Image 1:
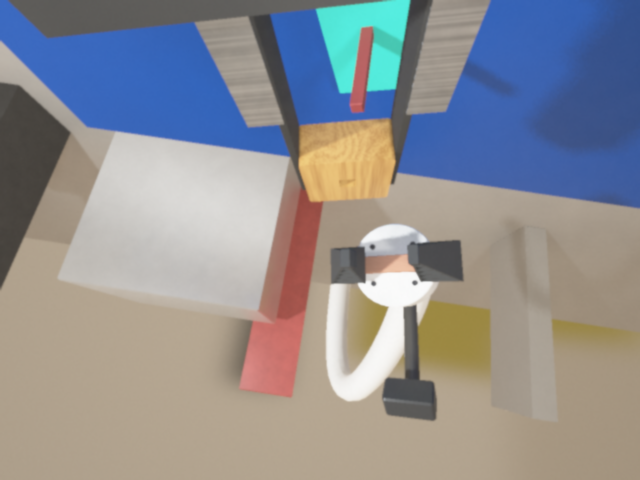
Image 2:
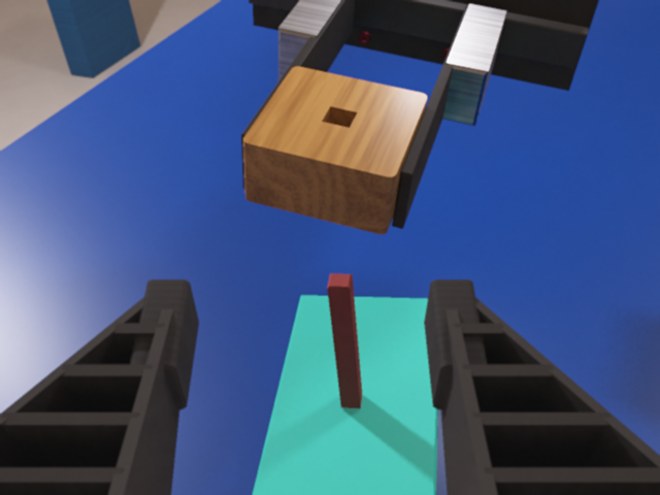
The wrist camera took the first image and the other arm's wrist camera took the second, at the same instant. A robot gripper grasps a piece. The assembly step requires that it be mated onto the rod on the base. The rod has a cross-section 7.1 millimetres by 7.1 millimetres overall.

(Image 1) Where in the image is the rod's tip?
[356, 108]
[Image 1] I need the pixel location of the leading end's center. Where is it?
[345, 146]
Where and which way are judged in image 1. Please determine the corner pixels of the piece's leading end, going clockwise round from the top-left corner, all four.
[298, 124], [391, 117], [384, 163], [309, 168]
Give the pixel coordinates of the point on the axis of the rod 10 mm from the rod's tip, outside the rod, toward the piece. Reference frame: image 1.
[354, 123]
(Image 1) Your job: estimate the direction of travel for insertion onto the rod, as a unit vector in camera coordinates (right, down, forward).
[0.15, -0.94, 0.31]
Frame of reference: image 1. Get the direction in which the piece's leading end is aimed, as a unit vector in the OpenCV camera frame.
[-0.02, -0.96, 0.27]
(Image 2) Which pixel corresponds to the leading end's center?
[335, 174]
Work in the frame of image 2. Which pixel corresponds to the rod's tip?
[339, 280]
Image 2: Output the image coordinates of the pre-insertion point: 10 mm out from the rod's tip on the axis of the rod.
[337, 255]
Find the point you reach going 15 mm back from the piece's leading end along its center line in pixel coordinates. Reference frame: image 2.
[338, 132]
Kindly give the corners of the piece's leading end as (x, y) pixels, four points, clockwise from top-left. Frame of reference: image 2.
[292, 121], [418, 150], [385, 236], [243, 200]
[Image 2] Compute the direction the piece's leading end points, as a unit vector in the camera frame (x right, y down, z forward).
[-0.06, 0.71, 0.70]
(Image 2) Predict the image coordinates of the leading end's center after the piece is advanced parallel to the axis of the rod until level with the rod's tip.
[343, 258]
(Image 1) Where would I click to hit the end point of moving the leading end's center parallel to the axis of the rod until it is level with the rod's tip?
[353, 94]
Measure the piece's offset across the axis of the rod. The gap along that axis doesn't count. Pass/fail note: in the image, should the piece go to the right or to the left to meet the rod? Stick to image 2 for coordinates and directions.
To the left
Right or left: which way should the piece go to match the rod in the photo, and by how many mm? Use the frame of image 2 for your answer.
Left, 2 mm
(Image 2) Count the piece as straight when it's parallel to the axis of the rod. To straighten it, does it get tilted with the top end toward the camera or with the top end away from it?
Top away
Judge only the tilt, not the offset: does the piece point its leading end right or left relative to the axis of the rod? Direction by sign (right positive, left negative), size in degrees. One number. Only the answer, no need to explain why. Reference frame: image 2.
-8
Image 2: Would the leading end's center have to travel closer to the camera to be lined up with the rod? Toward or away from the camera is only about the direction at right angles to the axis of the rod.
Yes
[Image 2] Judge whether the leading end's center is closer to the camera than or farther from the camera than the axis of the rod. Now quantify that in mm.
11 mm farther
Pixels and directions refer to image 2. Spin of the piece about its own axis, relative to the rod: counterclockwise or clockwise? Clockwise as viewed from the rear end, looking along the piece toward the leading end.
Clockwise
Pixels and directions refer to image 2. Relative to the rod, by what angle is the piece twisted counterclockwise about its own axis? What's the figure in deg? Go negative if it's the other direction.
-10
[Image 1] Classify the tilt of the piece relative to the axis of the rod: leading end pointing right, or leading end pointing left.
Left
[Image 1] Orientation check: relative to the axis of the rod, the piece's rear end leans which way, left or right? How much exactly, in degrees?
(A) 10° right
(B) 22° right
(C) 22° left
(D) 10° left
A
